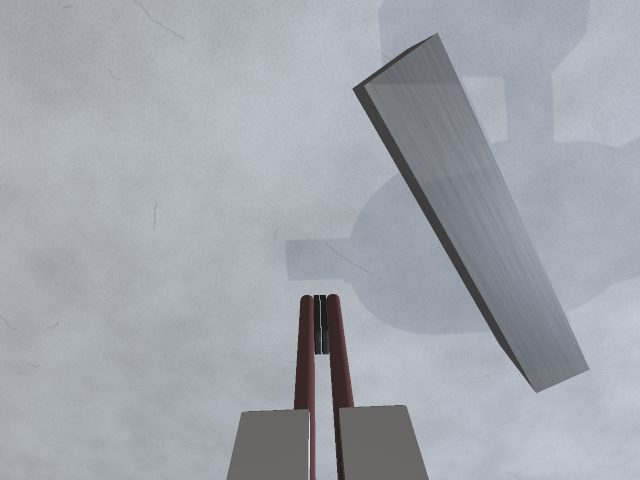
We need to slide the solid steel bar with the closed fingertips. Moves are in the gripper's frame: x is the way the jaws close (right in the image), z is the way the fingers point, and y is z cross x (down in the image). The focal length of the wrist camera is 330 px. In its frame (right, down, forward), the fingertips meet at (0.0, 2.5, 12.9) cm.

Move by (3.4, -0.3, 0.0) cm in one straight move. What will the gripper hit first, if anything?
Nothing

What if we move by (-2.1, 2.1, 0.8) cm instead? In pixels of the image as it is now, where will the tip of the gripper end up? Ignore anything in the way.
(274, 336)
